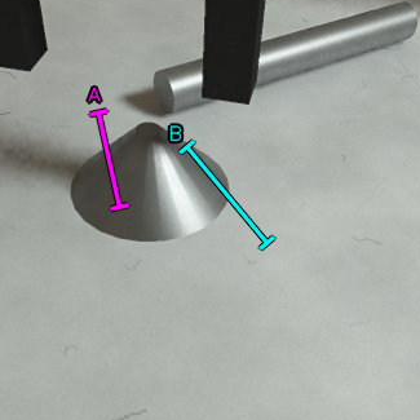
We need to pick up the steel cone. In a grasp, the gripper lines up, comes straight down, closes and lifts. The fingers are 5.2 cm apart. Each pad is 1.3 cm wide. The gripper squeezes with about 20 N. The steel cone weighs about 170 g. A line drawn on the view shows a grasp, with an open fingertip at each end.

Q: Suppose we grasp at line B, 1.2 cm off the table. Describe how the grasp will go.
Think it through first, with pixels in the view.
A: Open fingertips: [187, 147] and [267, 242]
Way in: a finger hits the steel cone at [169, 132].
Answer: A finger hits the steel cone on the way in.
